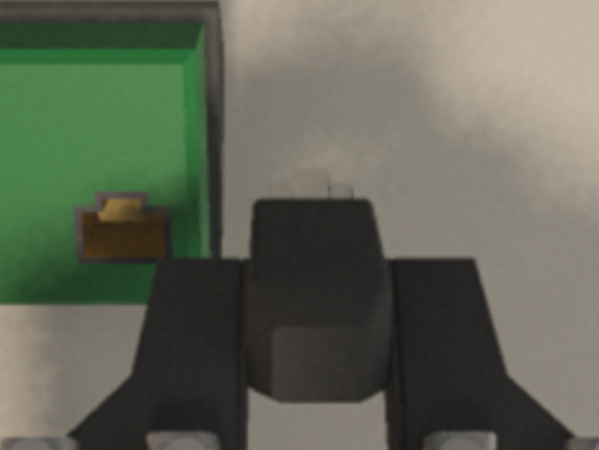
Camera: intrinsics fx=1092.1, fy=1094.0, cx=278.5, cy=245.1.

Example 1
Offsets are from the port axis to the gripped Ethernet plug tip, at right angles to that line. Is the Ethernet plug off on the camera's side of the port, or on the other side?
the camera's side
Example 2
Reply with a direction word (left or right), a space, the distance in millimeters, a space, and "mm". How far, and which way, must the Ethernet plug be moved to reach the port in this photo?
left 25.9 mm
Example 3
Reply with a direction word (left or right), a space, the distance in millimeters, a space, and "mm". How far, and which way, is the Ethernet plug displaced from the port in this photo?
right 25.9 mm
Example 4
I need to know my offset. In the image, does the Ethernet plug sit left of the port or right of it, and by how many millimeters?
Right of it, 25.9 mm
